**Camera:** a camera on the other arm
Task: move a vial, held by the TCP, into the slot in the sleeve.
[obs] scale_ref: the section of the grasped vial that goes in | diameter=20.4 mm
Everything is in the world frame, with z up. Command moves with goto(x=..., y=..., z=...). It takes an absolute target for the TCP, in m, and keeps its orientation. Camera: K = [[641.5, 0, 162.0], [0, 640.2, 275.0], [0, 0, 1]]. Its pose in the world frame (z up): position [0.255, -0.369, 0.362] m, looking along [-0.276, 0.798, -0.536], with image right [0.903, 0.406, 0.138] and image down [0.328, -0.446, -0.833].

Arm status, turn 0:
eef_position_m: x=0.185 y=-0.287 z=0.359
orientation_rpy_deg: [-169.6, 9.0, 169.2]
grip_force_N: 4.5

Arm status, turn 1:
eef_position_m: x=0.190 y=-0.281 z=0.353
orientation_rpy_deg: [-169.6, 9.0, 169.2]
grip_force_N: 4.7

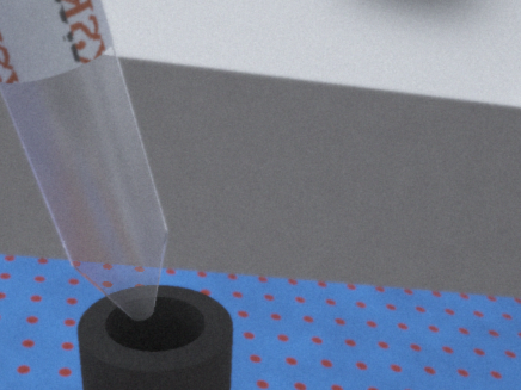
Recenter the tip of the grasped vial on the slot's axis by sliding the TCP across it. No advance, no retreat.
goto(x=0.193, y=-0.281, z=0.354)
